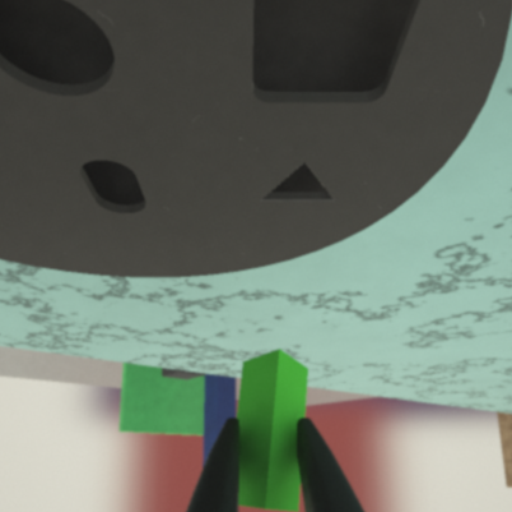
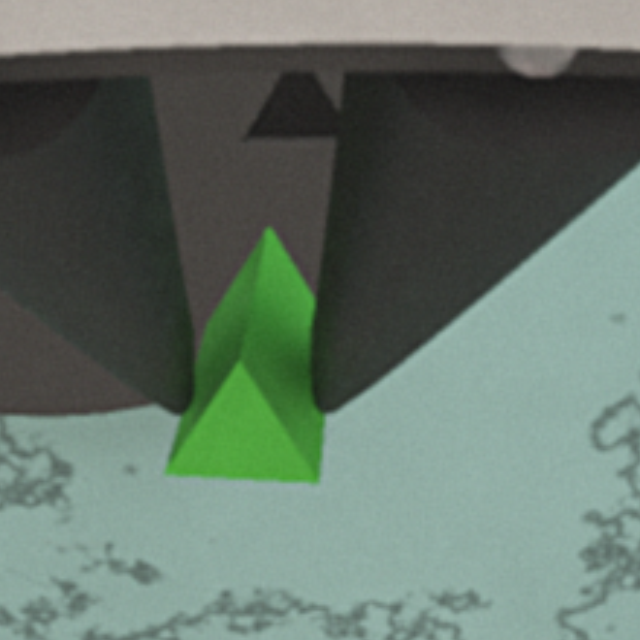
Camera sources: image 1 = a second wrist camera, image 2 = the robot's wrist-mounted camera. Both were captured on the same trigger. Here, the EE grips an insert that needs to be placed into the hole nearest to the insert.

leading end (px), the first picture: (276, 359)
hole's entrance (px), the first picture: (299, 189)
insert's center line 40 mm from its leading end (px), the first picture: (264, 490)
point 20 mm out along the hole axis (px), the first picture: (301, 247)
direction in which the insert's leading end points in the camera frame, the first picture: [0.11, -0.95, 0.31]
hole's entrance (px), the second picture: (298, 111)
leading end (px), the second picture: (269, 294)
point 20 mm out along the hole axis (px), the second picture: (303, 147)
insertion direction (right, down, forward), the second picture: [0.05, -0.55, 0.83]
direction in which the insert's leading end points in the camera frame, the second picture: [0.16, -0.50, 0.85]
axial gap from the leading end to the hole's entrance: 53 mm
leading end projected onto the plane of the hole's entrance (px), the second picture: (263, 169)
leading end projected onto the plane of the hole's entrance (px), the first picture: (274, 210)

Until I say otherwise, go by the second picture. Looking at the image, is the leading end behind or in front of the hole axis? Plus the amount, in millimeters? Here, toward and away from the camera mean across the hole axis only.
behind, 13 mm

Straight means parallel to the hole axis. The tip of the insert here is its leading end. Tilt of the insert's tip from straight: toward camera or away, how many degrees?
Away, 4°

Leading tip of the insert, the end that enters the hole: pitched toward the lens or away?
Away

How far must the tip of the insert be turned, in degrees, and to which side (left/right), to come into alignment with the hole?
6 degrees, left

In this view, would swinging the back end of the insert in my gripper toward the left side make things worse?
Yes

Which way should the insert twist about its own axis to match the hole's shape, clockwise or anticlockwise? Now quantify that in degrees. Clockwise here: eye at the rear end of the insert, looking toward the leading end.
0°
